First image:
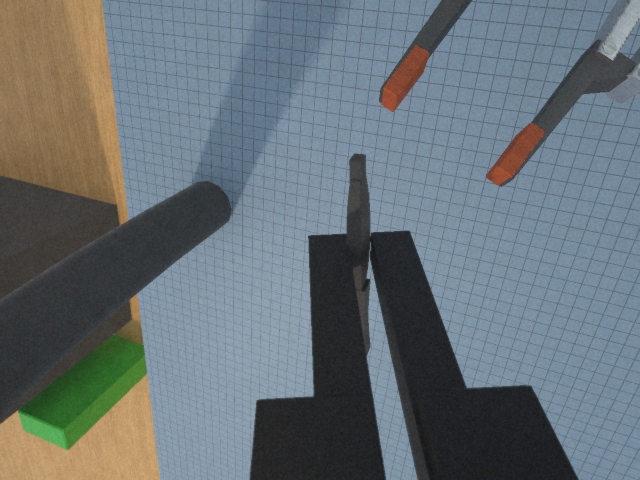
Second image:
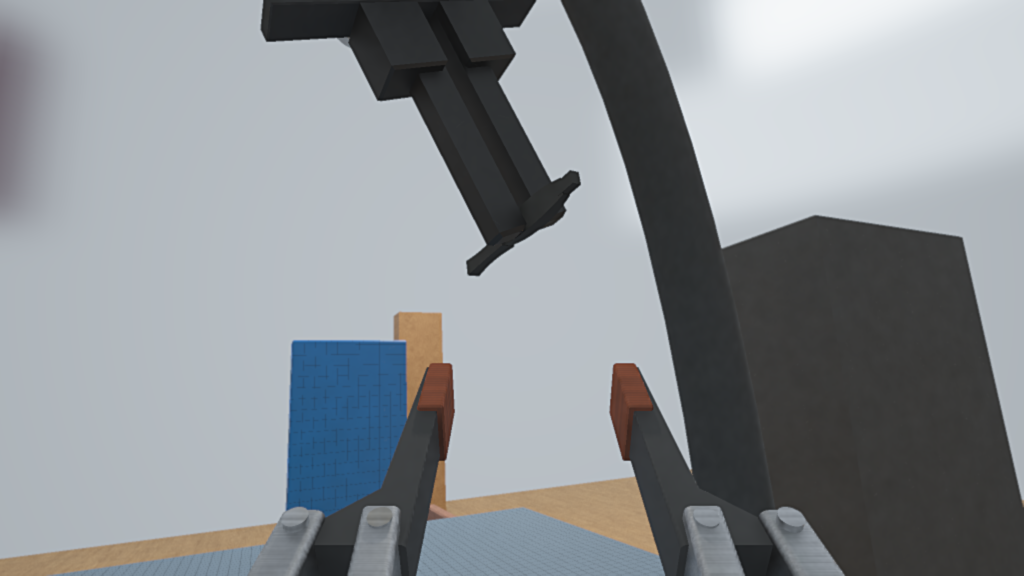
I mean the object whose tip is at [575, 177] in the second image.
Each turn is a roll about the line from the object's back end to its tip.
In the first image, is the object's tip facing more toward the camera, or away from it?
toward
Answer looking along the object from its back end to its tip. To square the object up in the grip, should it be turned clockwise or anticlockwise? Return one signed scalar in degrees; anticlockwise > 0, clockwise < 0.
-23
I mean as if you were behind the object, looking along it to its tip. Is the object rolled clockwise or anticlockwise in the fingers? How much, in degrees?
anticlockwise, 23°
